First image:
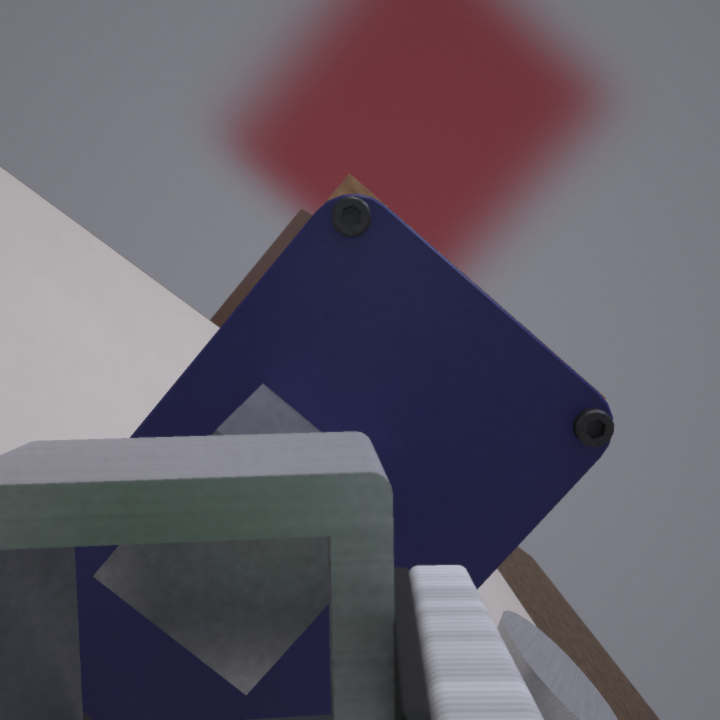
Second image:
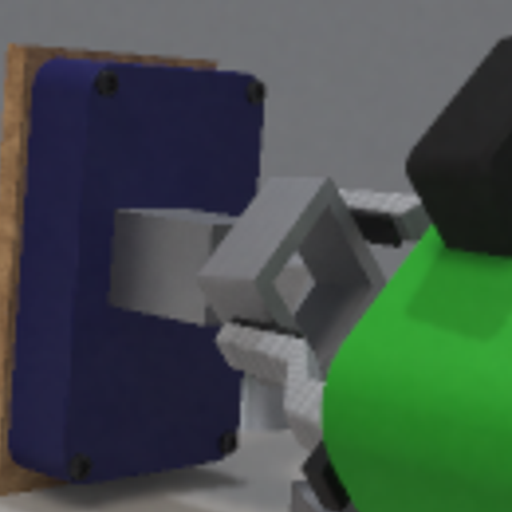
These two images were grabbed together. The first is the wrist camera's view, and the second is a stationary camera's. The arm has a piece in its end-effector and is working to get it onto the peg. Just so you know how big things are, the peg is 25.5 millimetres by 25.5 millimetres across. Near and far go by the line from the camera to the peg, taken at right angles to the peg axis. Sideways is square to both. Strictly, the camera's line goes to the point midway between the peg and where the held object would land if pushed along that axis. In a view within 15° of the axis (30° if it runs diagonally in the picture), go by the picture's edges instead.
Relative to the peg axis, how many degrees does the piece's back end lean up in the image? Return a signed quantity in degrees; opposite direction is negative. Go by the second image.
6
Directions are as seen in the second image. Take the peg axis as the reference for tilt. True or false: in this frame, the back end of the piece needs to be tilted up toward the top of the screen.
False
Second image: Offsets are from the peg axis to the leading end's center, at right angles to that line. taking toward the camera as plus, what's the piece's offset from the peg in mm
+0.7 mm
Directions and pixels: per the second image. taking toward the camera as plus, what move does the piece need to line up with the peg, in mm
-0.7 mm
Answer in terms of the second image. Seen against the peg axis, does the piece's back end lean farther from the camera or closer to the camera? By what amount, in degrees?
0 degrees
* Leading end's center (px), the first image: (205, 603)
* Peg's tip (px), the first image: (231, 566)
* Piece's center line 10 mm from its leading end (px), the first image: (186, 651)
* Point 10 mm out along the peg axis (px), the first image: (212, 607)
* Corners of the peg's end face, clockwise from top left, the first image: (216, 429), (371, 556), (246, 695), (92, 576)
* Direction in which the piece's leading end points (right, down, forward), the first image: [-0.07, -0.07, 1.00]
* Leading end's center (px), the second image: (266, 281)
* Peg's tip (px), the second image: (242, 273)
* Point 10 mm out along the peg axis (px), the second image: (271, 278)
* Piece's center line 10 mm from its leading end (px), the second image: (297, 283)
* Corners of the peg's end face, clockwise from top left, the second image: (212, 225), (278, 223), (271, 319), (204, 325)
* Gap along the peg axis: 9.1 mm
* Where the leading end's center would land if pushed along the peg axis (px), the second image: (240, 276)
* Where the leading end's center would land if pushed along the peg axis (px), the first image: (223, 566)
